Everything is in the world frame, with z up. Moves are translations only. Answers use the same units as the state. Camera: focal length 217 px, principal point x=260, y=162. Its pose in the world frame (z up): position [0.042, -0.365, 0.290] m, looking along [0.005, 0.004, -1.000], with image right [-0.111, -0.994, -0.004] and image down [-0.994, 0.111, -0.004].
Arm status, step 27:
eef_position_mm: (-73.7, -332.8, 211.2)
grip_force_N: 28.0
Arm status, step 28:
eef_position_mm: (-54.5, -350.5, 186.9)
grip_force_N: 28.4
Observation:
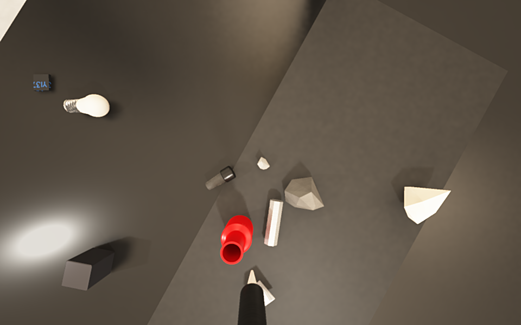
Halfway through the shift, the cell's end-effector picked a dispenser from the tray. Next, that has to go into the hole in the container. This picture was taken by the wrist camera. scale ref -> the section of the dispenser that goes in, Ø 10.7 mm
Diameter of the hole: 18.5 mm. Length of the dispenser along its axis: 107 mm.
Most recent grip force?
28.4 N
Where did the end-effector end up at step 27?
(-73.7, -332.8, 211.2)
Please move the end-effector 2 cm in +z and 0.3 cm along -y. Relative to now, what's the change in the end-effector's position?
(0.0, -3.0, 20.0)
